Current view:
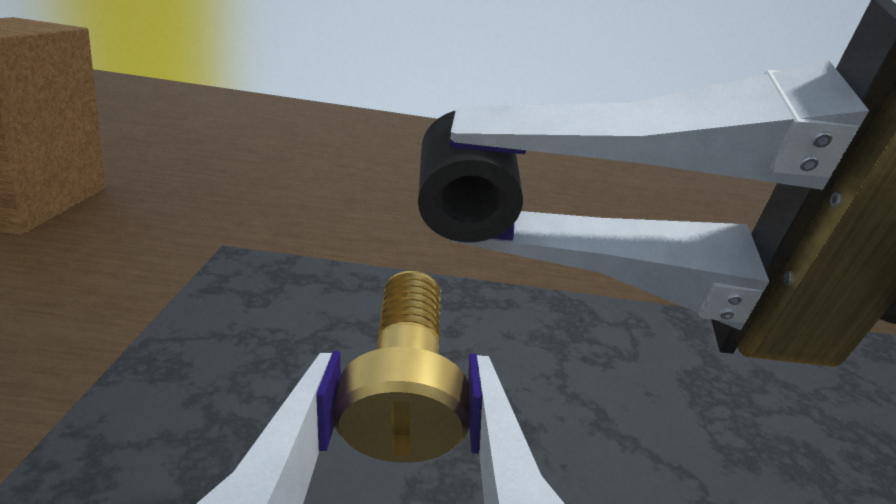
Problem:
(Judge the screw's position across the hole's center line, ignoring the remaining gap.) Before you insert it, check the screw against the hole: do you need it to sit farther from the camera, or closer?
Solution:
Closer
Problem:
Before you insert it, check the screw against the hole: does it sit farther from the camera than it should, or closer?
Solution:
Farther
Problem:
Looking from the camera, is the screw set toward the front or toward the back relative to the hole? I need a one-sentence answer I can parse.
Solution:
It is set toward the back.
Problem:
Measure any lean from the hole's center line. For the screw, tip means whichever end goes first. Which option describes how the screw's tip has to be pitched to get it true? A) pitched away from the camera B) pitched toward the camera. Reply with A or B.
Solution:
B
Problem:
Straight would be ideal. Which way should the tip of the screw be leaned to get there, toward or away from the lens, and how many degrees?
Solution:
Toward the lens, 3°
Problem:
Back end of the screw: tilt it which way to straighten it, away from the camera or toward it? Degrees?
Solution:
Away from the camera, 3°
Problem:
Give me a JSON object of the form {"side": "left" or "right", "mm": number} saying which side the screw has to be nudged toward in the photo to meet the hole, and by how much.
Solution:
{"side": "right", "mm": 19.4}
